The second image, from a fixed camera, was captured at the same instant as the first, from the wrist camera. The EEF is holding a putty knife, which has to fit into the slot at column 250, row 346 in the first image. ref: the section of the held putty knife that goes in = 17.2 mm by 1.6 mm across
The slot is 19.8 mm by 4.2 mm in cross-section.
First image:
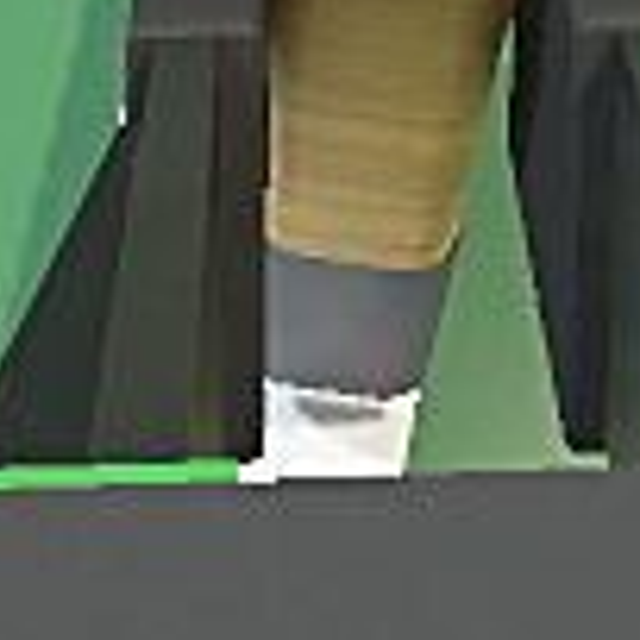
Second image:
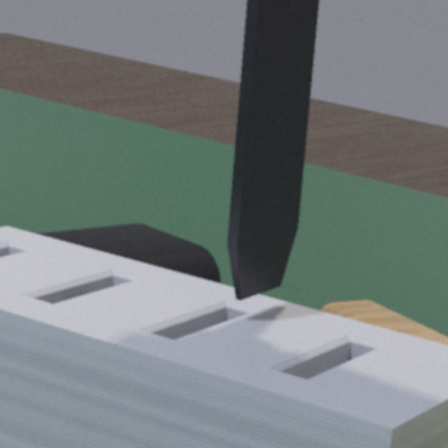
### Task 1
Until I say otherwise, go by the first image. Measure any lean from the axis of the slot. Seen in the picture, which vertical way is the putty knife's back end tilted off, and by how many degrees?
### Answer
Up, 2°
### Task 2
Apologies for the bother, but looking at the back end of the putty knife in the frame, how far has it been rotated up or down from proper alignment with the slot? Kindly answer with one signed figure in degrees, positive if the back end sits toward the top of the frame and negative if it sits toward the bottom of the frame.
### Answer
+2°
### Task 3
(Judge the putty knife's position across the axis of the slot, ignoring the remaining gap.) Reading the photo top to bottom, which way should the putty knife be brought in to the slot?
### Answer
Toward the top
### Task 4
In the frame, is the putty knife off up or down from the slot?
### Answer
down
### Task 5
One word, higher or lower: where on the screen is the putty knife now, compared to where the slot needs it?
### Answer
lower
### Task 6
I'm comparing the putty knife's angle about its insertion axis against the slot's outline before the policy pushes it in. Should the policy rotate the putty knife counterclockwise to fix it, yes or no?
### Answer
No.
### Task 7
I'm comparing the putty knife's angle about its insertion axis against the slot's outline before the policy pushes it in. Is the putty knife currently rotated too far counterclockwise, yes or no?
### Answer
Yes.
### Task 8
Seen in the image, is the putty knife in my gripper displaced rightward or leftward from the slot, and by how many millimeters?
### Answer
Rightward, 8.2 mm
